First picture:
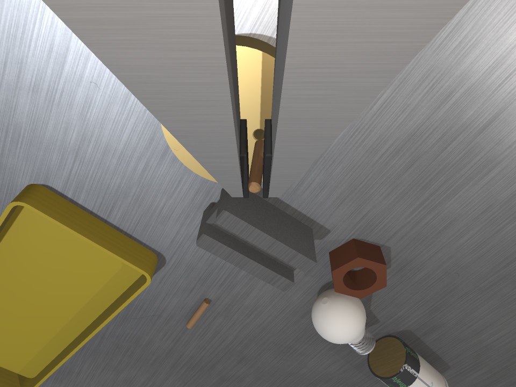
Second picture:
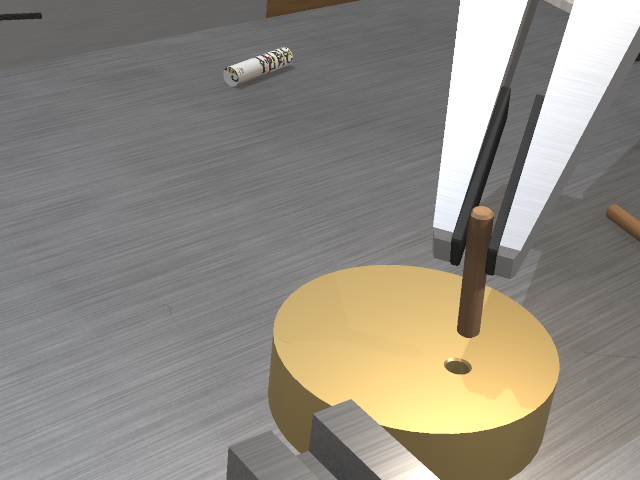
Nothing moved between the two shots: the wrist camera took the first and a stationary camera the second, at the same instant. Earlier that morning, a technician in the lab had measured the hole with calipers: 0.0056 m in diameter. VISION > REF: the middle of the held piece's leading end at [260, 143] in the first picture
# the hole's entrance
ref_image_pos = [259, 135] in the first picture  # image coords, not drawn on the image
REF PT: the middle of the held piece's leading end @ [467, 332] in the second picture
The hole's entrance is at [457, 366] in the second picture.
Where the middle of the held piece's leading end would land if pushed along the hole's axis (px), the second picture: [461, 366]
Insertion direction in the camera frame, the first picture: [0.04, -0.57, 0.82]
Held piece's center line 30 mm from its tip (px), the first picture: [254, 184]
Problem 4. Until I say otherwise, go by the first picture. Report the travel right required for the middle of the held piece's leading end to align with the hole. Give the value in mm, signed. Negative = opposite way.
-0.8
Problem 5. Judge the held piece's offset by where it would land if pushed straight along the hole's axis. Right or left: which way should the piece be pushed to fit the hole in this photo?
It should be pushed to the left.
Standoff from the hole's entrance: 9.5 mm
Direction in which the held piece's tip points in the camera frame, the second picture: [-0.02, 0.84, 0.54]
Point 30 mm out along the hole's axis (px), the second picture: [478, 256]
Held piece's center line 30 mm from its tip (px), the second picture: [480, 222]
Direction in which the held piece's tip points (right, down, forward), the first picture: [0.09, -0.63, 0.77]
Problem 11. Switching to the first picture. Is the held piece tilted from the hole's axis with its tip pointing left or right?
Right
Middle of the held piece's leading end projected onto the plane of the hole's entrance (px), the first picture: [261, 134]
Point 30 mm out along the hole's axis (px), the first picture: [257, 167]
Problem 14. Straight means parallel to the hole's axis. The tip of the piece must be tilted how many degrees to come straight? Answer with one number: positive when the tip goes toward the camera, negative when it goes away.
-4°
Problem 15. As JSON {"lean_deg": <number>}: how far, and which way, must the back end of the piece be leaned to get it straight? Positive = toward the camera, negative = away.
{"lean_deg": 4}
